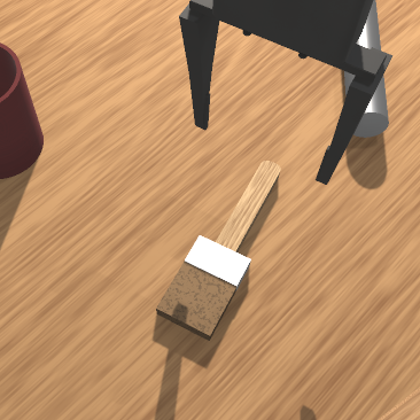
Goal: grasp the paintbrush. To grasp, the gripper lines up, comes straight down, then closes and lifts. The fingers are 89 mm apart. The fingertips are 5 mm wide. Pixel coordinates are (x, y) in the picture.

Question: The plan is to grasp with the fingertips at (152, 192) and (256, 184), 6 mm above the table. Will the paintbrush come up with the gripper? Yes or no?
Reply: No
